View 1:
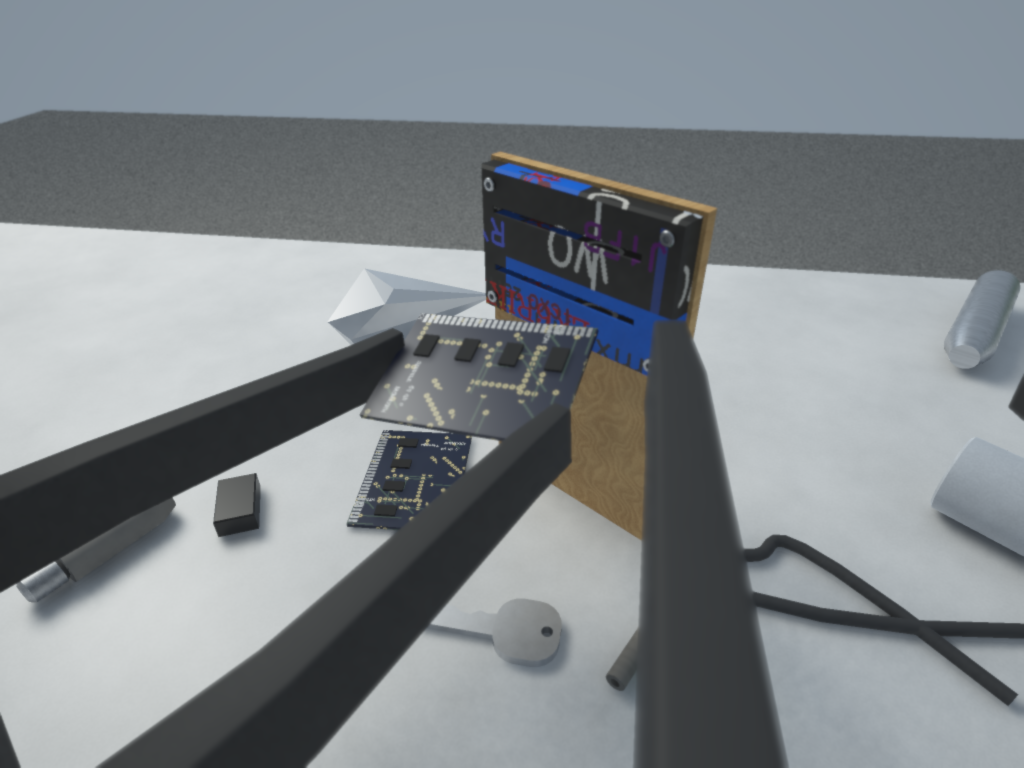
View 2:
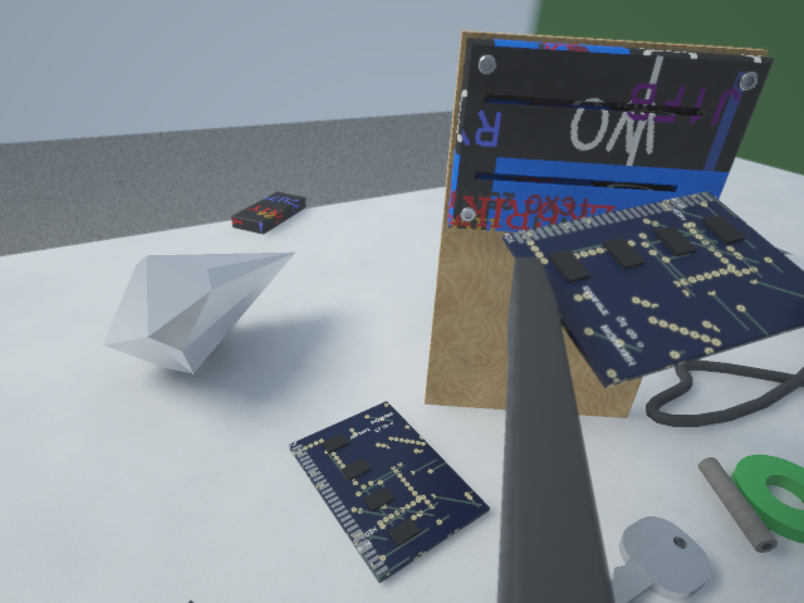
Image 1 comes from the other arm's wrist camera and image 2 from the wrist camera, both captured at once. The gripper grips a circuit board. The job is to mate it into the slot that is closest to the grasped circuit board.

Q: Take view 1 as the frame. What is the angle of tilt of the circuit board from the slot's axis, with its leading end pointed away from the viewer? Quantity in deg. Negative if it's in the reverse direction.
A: 7
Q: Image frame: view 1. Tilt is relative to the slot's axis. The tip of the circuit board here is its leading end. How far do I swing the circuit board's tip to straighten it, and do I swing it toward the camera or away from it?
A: 7°, toward the camera
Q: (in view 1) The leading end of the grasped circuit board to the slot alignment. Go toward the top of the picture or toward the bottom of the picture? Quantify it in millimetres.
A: 0 mm
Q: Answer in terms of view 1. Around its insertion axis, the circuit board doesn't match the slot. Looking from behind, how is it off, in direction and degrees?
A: Counter-clockwise by 4°
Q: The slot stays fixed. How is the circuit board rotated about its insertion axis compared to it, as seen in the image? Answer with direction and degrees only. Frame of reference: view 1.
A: counterclockwise 4 degrees
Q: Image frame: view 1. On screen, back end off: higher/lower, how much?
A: Lower, 26°
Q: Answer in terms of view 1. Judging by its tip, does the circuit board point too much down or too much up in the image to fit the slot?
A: up
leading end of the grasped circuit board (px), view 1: (505, 321)
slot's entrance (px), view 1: (558, 292)
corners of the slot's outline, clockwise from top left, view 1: (495, 264), (632, 319), (631, 325), (495, 270)
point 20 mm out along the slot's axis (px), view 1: (518, 314)
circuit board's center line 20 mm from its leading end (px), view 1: (481, 369)
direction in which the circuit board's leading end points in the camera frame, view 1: [0.34, -0.74, 0.58]
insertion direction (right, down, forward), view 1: [0.69, -0.42, 0.59]
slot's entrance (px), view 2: (576, 182)
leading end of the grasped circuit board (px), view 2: (609, 213)
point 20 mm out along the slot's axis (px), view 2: (595, 207)
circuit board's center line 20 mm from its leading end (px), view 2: (661, 268)
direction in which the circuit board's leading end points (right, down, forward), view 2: [-0.32, -0.71, 0.62]
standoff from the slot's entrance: 27 mm
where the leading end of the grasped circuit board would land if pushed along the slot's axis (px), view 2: (581, 179)
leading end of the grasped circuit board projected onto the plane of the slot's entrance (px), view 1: (561, 291)
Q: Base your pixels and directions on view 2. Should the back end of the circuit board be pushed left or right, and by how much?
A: Left, 21°
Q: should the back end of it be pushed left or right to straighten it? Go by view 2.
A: left
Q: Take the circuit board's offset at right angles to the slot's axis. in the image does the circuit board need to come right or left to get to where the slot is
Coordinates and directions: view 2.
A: left
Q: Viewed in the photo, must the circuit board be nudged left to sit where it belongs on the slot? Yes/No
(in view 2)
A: Yes
